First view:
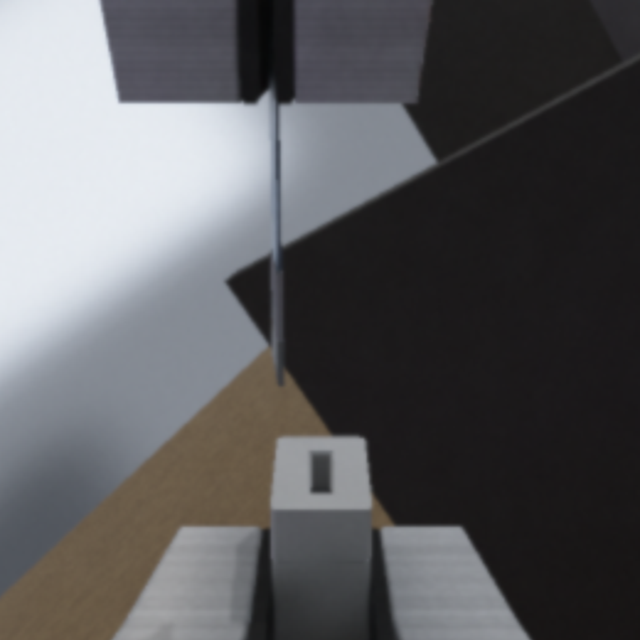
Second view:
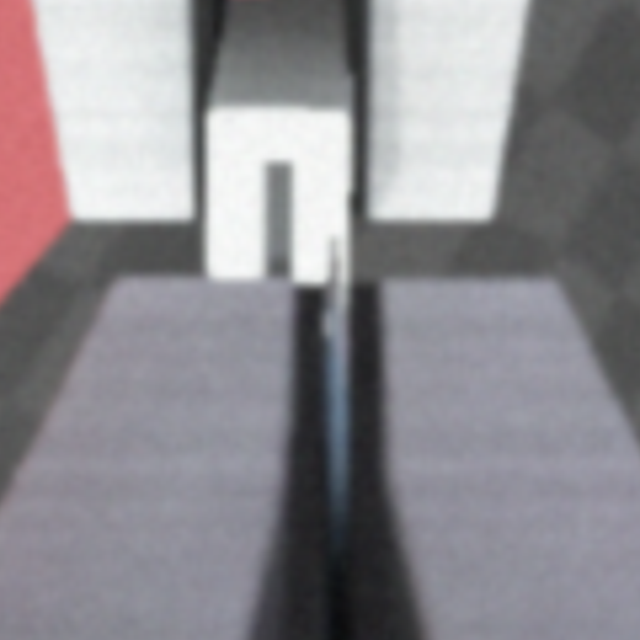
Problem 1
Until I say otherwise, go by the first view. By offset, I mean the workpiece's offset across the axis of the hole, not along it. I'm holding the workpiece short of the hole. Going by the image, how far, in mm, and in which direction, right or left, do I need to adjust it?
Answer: 3.8 mm, right
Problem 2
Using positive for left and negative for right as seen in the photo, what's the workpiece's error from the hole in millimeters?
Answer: +3.8 mm
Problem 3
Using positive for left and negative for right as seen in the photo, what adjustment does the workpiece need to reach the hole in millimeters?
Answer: -3.8 mm
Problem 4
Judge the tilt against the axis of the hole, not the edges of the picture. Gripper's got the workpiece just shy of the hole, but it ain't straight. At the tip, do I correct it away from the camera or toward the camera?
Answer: Toward
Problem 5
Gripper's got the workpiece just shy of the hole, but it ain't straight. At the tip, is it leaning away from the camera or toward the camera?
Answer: Away
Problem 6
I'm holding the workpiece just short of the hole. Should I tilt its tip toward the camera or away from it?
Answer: Toward the camera.
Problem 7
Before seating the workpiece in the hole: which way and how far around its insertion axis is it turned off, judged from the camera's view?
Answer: counterclockwise 6°
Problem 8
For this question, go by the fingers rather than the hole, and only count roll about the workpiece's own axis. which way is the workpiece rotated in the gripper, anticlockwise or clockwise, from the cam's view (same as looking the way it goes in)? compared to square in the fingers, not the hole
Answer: anticlockwise
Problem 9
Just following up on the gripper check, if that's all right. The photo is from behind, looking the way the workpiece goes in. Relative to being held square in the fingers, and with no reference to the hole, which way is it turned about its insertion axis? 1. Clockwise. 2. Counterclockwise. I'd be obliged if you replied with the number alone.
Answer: 2
